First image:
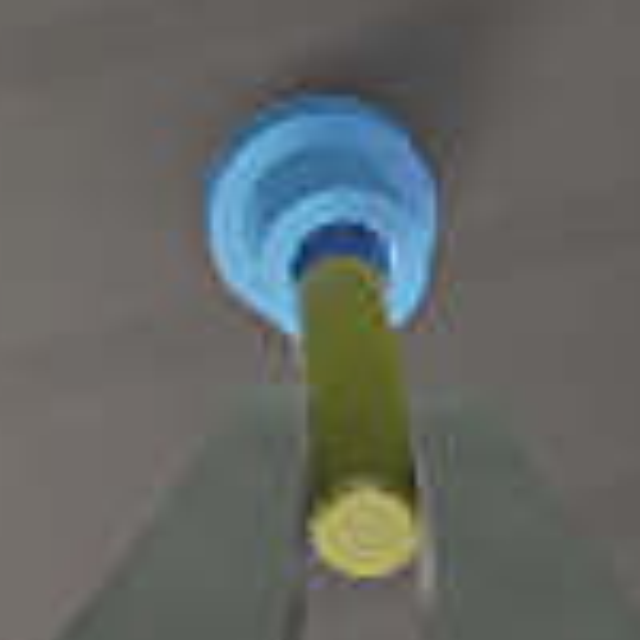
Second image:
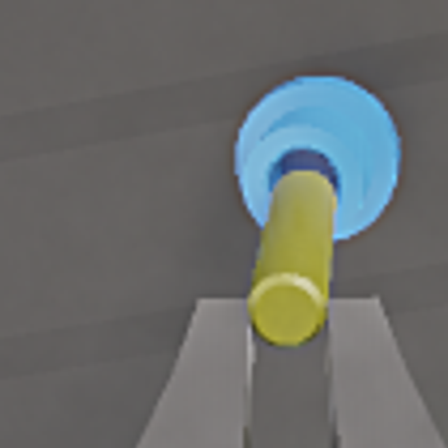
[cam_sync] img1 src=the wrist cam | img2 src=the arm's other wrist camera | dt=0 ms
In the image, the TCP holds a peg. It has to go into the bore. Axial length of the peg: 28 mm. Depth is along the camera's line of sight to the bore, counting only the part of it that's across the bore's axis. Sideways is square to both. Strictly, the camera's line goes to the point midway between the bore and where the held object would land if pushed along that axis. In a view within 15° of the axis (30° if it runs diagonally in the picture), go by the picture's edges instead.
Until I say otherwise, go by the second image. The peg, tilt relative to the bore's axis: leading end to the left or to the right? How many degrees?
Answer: left, 6 deg

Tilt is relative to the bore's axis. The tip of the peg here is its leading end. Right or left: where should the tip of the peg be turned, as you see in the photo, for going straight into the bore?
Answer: right

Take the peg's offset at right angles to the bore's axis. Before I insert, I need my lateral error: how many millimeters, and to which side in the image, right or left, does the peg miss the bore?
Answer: 0.7 mm, right

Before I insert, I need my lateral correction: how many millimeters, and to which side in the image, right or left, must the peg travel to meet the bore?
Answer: 0.7 mm, left
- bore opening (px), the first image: (342, 268)
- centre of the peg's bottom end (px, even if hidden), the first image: (340, 294)
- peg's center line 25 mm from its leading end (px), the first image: (364, 501)
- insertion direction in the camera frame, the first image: [-0.13, -0.26, 0.96]
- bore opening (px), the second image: (302, 185)
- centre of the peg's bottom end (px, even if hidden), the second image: (304, 200)
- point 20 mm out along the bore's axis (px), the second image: (260, 255)
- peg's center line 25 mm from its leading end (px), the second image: (288, 299)
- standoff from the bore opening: 4.0 mm
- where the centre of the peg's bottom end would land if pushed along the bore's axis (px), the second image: (311, 187)
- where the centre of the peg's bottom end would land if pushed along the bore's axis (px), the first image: (330, 267)

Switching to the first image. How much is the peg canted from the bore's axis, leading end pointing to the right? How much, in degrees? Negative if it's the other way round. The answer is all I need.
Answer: 6

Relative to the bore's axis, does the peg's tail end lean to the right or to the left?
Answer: left

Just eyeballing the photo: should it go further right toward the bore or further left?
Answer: It should go further right.

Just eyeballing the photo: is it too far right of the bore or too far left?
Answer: It's too far left.

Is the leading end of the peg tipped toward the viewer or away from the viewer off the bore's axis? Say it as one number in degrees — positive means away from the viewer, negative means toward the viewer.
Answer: 3

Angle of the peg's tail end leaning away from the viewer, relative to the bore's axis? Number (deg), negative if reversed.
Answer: -3
